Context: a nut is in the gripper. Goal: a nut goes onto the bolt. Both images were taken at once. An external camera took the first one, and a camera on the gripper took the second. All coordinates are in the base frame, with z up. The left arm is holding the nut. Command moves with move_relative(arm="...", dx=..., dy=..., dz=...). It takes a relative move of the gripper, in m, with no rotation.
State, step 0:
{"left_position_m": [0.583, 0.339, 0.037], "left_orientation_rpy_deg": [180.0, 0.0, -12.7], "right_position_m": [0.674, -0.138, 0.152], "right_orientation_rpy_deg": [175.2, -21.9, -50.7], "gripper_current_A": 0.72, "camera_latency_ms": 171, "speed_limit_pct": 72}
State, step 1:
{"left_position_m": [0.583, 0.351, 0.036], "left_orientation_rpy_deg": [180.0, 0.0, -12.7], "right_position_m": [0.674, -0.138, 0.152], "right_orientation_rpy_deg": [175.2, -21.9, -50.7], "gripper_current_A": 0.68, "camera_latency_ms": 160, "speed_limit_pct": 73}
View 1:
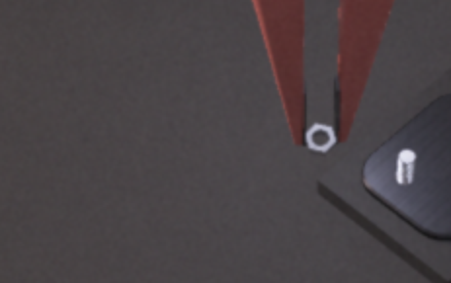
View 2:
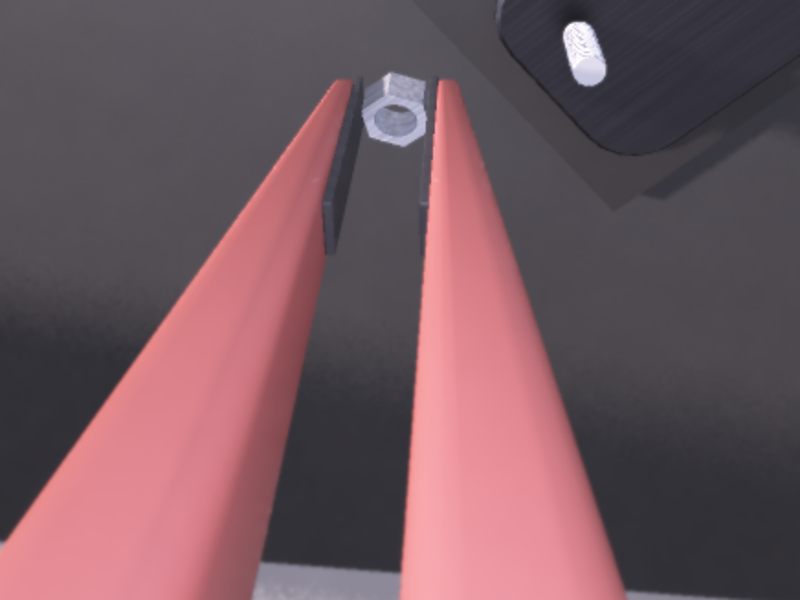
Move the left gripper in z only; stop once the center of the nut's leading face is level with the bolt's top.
move_relative(arm="left", dx=0.000, dy=0.000, dz=-0.010)
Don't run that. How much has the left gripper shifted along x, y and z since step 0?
[0.000, 0.012, -0.001]
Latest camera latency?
160 ms
